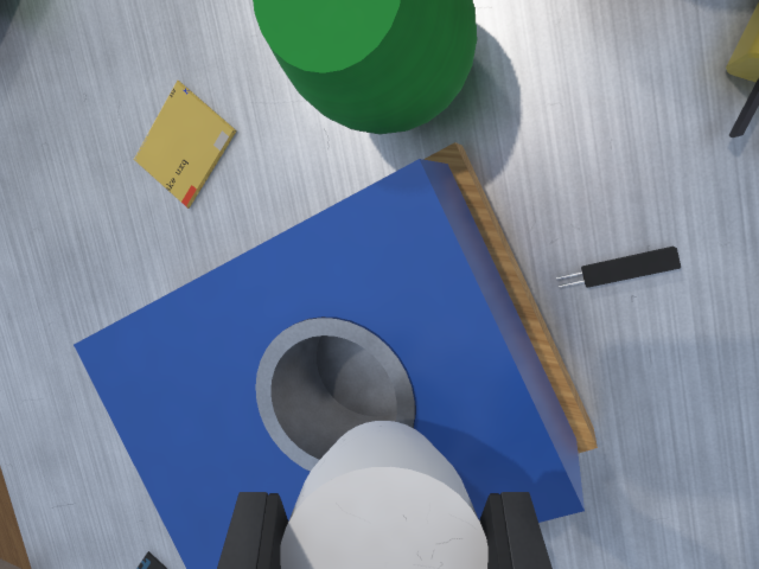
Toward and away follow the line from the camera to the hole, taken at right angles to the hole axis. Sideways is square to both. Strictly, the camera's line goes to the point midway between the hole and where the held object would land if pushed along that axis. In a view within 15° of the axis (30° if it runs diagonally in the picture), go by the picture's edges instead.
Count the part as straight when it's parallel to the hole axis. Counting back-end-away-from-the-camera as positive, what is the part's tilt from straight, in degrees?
-11 degrees
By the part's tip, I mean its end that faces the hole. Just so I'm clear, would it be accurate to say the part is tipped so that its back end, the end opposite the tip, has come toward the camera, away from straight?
Yes
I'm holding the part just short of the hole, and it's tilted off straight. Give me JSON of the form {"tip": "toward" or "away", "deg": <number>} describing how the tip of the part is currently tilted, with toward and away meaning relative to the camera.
{"tip": "away", "deg": 11}
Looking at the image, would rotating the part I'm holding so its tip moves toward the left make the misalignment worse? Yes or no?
Yes
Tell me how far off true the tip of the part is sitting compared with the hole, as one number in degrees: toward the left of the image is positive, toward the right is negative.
13°
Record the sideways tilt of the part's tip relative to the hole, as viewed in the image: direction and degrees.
Left, 13°
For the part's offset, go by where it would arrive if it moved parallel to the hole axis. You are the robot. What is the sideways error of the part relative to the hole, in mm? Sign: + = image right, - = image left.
+20.0 mm
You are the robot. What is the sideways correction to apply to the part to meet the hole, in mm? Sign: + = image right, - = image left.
-20.0 mm
